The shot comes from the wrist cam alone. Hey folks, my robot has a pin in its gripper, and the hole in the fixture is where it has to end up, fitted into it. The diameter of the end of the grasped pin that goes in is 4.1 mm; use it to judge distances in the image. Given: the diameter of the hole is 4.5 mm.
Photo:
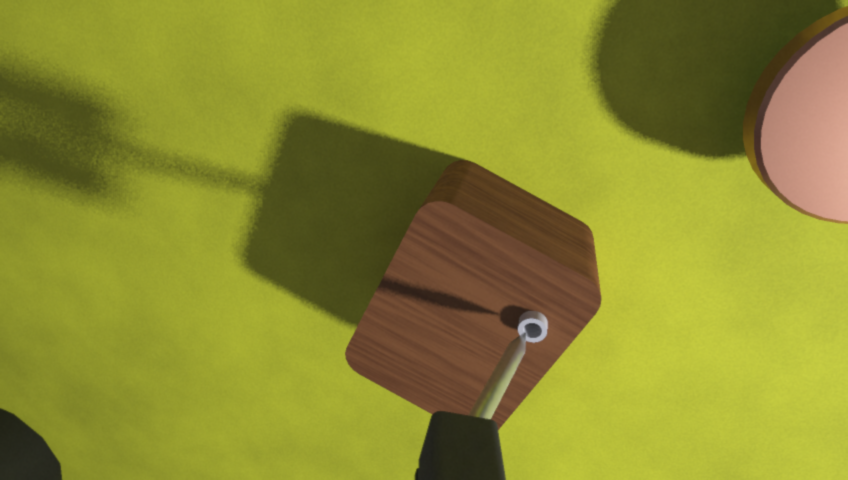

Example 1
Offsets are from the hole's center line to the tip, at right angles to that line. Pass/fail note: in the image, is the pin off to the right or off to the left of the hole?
Off to the left
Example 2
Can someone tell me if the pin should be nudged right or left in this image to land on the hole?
It should be nudged right.
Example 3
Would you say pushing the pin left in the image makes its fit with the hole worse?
Yes
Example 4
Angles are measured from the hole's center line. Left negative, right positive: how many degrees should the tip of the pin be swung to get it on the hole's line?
-14°
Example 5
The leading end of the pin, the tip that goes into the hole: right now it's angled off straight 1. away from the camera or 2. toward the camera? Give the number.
2
